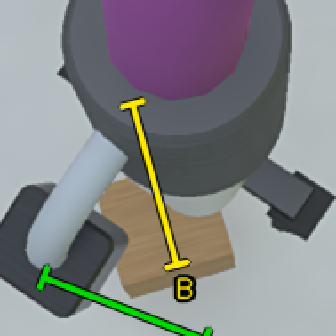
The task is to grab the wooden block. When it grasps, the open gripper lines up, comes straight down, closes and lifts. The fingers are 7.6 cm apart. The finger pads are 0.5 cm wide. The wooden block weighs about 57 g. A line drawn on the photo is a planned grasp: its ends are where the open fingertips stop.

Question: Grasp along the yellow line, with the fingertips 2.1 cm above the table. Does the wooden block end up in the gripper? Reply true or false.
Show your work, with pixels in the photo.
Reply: Open fingertips: [132, 104] and [176, 265]
Way in: a finger hits the wooden block at [180, 259].
Answer: false
